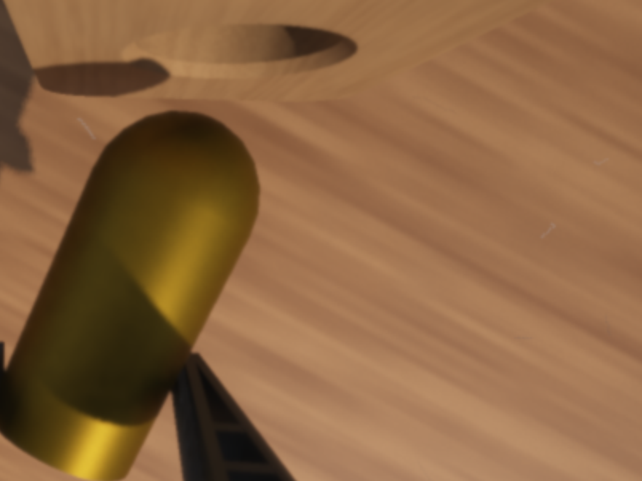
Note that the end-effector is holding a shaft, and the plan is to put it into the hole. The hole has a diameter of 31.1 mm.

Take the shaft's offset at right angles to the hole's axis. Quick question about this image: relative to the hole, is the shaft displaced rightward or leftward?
It's displaced leftward.
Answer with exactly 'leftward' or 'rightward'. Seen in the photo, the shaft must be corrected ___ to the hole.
rightward
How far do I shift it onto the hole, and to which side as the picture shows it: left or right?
2.8 mm to the right
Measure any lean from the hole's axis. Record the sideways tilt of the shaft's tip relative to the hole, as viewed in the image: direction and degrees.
Right, 20.7°
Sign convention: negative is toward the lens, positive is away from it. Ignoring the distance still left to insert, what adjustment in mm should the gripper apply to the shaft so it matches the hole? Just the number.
-1.7
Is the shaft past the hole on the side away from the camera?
Yes
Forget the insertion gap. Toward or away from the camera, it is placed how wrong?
Too far away from the camera
